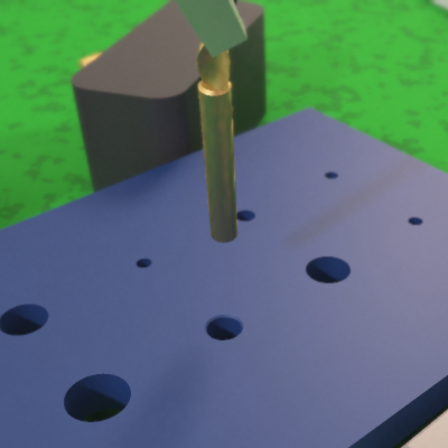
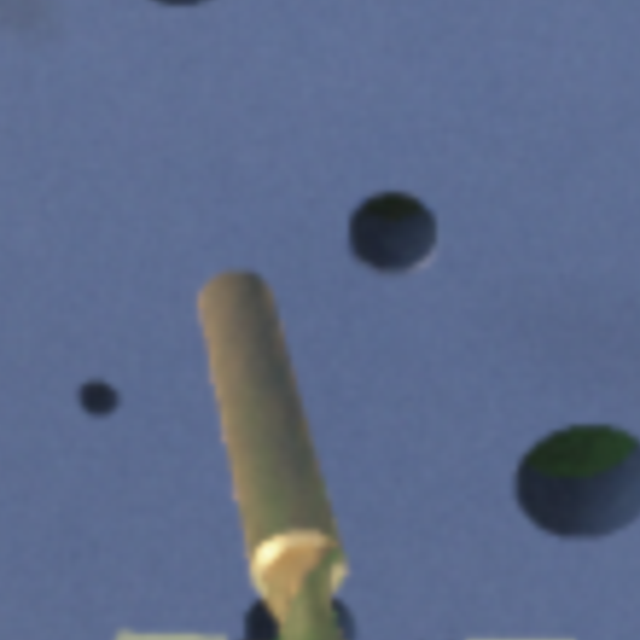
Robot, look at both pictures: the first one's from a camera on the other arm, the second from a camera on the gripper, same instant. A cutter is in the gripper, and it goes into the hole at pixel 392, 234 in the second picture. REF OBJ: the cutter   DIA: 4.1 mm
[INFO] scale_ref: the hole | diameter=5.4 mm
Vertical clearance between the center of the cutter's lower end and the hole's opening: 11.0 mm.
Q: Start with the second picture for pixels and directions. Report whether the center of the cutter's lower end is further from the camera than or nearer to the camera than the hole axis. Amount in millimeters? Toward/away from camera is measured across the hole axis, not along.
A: nearer, 0.6 mm

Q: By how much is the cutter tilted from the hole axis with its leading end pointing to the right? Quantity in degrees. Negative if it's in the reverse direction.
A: -10.4

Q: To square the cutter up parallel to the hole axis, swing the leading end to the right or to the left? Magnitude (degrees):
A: right, 10.4°
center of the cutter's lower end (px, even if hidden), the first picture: (224, 235)
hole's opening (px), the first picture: (223, 327)
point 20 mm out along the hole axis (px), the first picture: (214, 215)
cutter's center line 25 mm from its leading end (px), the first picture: (214, 90)
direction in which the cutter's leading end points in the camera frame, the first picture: [-0.02, 0.61, 0.79]
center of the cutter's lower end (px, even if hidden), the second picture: (235, 299)
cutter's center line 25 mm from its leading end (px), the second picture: (297, 561)
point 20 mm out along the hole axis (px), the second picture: (391, 405)
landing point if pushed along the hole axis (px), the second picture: (250, 213)
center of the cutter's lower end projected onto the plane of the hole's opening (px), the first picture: (228, 292)

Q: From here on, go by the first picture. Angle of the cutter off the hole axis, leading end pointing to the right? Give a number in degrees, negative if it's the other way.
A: -0.2

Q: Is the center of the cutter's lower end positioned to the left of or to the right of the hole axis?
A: right

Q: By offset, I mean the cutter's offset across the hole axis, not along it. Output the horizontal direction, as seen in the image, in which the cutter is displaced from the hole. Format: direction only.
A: right
